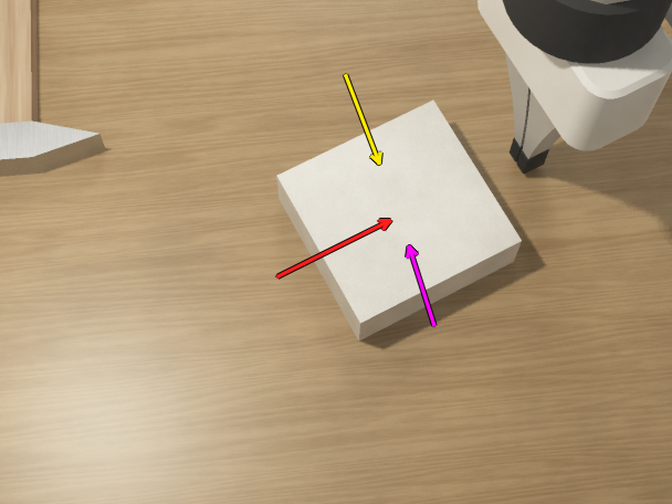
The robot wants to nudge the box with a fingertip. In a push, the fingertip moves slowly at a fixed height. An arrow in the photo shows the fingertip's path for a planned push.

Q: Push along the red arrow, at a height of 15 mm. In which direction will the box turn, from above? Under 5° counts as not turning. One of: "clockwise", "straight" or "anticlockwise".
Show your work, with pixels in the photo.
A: The push goes from (278, 276) to (389, 220).
In the photo, it goes mostly right.
The center of mass is at (396, 219).
The push's line passes through the center of mass.
Pushing right, through the center of mass, slides it with almost no turn.
Answer: straight
